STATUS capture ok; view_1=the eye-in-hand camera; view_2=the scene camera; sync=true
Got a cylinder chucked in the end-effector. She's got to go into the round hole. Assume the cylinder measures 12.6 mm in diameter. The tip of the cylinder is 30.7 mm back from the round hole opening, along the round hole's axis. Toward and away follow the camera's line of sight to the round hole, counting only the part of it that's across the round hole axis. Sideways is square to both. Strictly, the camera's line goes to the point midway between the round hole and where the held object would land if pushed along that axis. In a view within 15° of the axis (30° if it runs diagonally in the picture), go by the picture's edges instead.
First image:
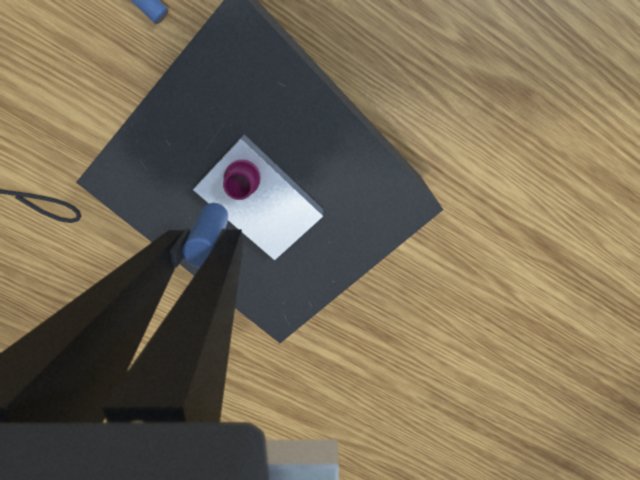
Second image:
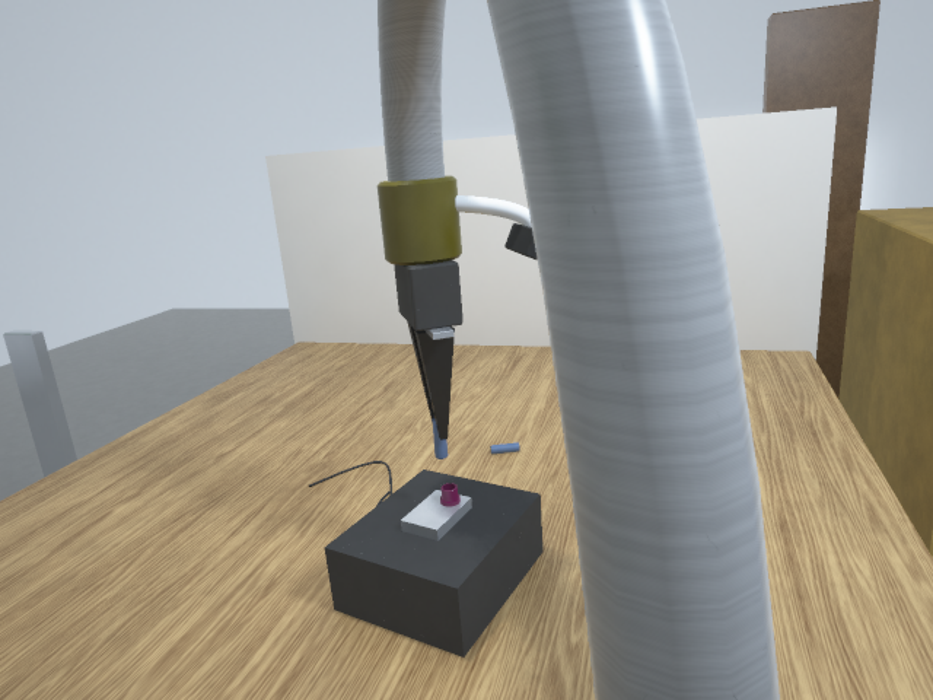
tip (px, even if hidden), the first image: (215, 214)
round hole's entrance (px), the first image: (238, 186)
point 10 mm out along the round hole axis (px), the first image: (234, 192)
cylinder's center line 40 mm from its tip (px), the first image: (199, 253)
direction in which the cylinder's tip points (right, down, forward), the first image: [-0.06, -0.41, 0.91]
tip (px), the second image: (441, 456)
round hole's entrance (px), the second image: (449, 486)
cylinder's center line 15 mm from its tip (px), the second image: (440, 442)
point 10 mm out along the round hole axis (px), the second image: (448, 477)
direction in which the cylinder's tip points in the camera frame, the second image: [0.05, 0.94, 0.35]
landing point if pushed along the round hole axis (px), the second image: (444, 485)
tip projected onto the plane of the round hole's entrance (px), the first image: (227, 192)
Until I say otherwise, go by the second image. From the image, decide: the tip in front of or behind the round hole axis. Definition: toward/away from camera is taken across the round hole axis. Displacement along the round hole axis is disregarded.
behind
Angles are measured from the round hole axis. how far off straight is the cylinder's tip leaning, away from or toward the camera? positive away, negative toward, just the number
+4°
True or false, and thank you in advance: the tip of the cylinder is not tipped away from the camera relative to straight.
False
